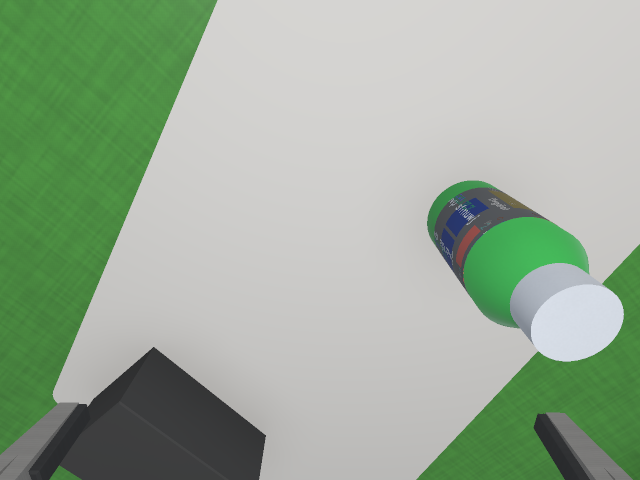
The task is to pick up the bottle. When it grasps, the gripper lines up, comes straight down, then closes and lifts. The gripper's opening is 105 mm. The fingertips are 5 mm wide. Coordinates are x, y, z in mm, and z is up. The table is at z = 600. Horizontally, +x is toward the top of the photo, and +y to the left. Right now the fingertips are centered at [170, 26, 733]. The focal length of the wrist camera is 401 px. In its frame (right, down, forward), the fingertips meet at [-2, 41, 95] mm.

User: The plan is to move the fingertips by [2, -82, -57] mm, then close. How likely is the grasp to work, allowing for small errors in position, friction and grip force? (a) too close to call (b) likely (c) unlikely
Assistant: b

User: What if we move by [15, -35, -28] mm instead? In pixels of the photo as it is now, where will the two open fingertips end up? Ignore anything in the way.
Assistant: [253, 295] and [617, 303]

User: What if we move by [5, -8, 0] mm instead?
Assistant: [120, 394] and [572, 404]
